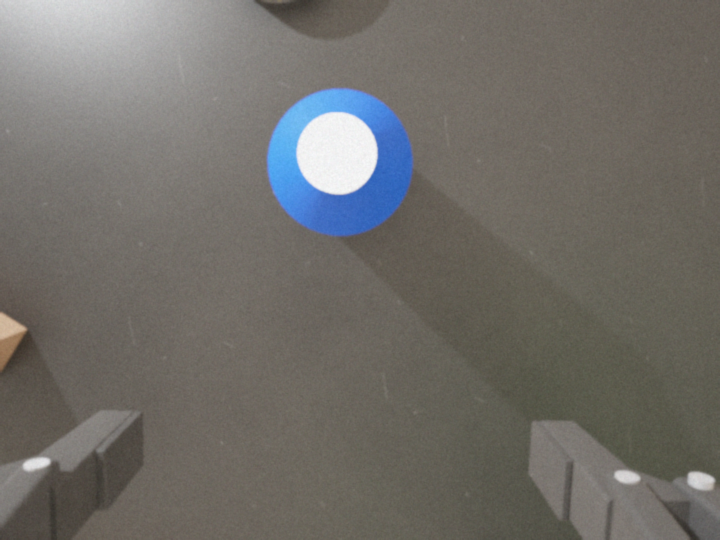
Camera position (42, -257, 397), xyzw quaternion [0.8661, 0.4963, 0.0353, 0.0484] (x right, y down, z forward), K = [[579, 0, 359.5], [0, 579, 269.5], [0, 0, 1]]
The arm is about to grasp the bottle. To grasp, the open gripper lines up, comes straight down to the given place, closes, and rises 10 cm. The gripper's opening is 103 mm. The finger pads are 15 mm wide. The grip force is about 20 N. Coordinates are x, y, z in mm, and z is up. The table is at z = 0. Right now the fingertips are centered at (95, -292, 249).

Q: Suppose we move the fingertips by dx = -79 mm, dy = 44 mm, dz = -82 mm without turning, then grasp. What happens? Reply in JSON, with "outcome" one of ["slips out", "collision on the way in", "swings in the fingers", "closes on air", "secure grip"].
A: {"outcome": "secure grip"}
